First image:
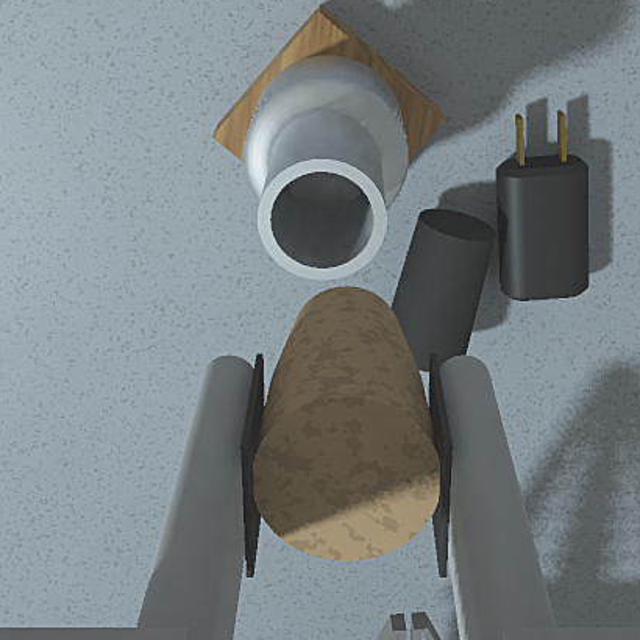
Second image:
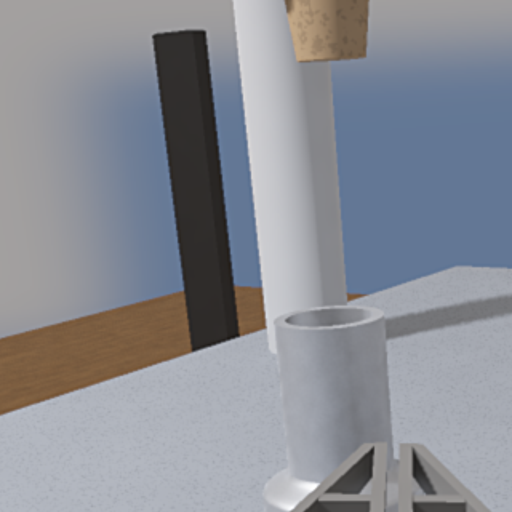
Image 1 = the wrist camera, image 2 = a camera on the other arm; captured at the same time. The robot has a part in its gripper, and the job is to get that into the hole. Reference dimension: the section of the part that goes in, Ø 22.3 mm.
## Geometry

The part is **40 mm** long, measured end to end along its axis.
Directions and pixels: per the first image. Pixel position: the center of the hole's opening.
(322, 220)

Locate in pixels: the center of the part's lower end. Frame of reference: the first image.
(346, 334)

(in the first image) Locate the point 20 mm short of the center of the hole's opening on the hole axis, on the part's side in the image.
(319, 255)

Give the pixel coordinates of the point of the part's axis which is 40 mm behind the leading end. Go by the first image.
(346, 481)

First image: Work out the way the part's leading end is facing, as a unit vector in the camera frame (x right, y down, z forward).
[0.00, -0.32, 0.95]

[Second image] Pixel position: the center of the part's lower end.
(331, 59)

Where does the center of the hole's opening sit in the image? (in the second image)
(329, 317)

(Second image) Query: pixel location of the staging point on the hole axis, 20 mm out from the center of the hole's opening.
(322, 240)

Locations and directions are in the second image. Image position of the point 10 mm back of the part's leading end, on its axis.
(328, 16)

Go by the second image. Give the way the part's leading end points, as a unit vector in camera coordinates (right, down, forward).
[0.06, 0.95, 0.30]

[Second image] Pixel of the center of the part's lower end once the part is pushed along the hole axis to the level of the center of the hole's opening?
(351, 312)

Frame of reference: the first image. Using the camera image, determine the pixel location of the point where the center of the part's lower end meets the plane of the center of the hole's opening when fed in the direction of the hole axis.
(346, 202)

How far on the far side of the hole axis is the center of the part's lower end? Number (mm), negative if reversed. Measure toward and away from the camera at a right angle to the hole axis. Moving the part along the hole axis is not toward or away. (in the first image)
-4.5

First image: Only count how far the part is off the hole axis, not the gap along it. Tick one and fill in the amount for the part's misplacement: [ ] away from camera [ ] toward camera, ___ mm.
Toward camera, 4.5 mm

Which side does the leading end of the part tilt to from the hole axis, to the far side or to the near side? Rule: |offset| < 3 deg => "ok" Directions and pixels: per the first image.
ok

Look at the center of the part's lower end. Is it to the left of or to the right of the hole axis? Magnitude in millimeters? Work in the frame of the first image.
Right, 5.3 mm

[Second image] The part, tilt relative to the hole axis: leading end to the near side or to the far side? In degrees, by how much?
Near side, 1 deg
